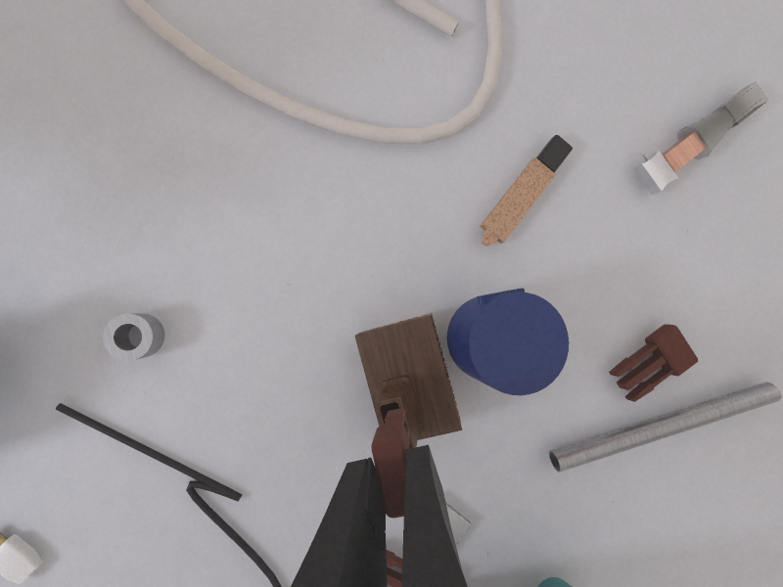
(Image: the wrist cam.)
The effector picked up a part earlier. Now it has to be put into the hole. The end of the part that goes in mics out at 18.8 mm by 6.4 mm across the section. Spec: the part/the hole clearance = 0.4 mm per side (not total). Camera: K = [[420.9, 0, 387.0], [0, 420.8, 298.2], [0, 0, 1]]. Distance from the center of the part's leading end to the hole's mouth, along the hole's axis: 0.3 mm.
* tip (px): (400, 431)
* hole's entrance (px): (395, 429)
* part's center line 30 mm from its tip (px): (395, 464)
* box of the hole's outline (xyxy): [379, 401, 411, 456]
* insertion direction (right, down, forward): [0.12, -0.03, 0.99]
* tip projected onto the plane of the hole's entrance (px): (400, 431)

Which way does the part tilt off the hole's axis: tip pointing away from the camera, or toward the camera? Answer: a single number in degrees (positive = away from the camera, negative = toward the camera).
1

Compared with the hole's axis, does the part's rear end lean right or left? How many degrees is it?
right, 2 degrees

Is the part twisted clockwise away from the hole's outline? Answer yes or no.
Yes

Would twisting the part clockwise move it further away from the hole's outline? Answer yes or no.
Yes

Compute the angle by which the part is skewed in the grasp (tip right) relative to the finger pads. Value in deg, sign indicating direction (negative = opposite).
-2
